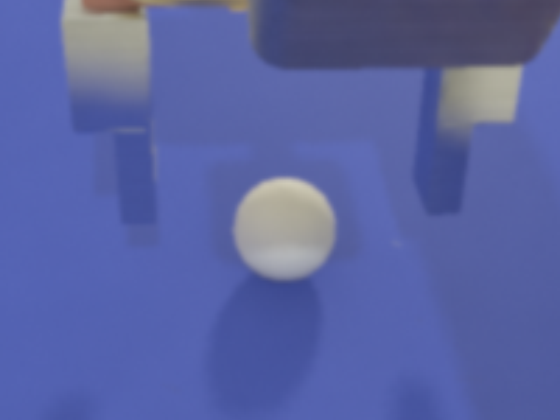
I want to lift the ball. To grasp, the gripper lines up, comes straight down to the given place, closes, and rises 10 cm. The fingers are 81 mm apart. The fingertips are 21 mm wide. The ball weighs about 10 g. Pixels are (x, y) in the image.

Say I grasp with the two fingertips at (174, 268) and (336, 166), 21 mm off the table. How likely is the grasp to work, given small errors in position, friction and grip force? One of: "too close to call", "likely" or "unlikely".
too close to call
